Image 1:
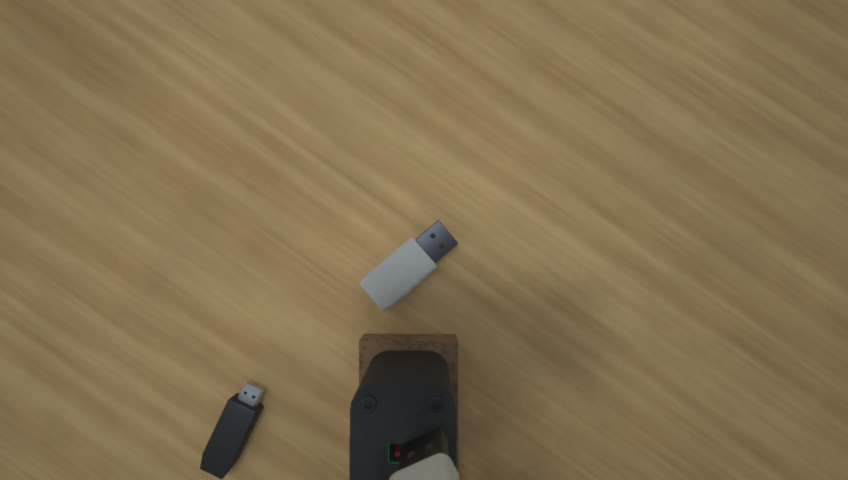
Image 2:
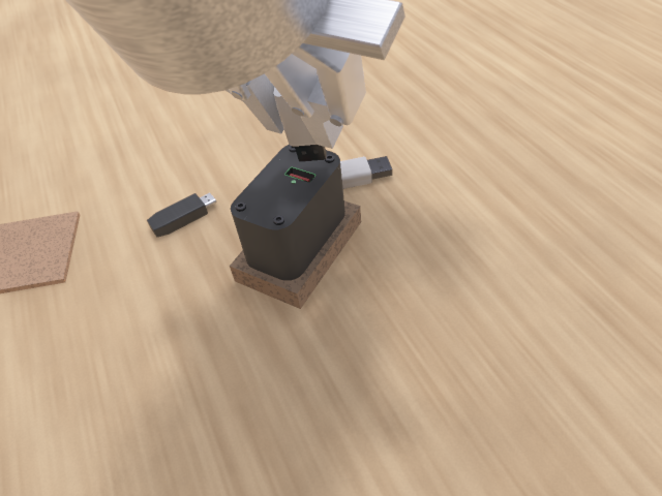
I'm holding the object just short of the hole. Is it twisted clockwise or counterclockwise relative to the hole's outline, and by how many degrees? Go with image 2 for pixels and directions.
Counterclockwise, 26.4 degrees.

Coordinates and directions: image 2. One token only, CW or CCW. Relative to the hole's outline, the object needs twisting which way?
CW

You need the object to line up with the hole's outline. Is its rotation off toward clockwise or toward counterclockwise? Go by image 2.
It's off toward counterclockwise.

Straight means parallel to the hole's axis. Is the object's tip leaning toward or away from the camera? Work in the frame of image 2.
It's leaning away from the camera.

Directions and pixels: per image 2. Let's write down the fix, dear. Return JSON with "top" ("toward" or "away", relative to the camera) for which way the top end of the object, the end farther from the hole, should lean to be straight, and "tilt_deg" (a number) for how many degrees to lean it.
{"top": "away", "tilt_deg": 7.8}

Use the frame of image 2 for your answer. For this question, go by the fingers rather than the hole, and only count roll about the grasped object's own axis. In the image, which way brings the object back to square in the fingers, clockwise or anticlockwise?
clockwise

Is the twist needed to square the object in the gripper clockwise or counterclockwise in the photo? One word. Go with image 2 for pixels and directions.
clockwise

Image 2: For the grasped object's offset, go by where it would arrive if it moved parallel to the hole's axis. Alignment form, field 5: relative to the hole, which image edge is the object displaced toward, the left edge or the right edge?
Right edge

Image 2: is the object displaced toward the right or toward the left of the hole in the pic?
toward the right

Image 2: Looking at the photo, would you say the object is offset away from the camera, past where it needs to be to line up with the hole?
Yes

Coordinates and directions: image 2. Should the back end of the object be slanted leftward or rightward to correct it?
It should be slanted rightward.

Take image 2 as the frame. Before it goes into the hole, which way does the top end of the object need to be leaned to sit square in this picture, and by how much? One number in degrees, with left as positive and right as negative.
-5.2°
